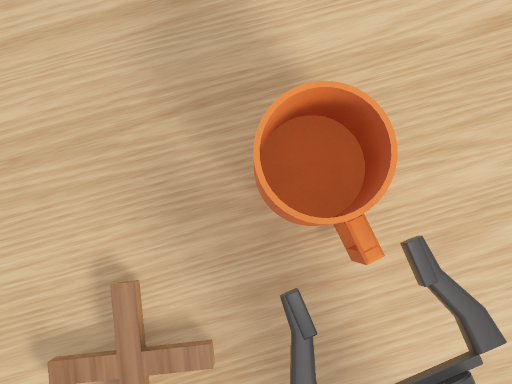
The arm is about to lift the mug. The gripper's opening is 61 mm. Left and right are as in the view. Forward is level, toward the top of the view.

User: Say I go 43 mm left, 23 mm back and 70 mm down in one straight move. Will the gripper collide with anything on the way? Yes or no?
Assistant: Yes
